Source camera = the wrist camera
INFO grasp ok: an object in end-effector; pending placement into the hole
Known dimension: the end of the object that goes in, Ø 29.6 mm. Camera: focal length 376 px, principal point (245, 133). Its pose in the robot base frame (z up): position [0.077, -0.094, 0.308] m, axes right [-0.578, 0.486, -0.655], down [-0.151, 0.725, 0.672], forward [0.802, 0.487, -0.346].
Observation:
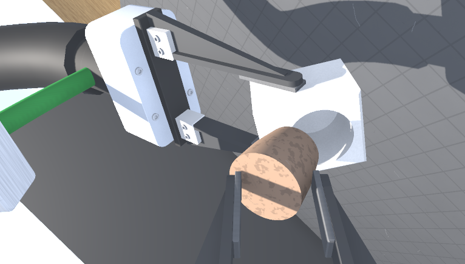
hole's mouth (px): (320, 138)
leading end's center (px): (292, 150)
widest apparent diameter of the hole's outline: 67 px
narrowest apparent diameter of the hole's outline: 54 px
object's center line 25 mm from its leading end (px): (267, 182)
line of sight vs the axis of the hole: 36 deg
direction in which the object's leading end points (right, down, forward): [0.48, -0.47, 0.74]
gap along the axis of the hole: 7.6 mm
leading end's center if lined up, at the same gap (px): (324, 148)
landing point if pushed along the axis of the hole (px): (290, 141)
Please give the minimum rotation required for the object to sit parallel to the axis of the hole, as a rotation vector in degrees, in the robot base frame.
[-10, -27, -12]
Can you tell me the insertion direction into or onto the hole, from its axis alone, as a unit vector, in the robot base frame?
[0.77, 0.00, -0.63]
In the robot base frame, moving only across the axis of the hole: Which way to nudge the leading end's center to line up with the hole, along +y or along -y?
+y
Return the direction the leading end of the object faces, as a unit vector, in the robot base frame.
[0.39, 0.26, -0.89]
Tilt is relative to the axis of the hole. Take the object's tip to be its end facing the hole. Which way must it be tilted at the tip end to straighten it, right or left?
left
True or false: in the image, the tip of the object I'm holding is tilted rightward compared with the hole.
True
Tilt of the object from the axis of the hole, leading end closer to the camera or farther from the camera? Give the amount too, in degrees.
farther, 11 deg
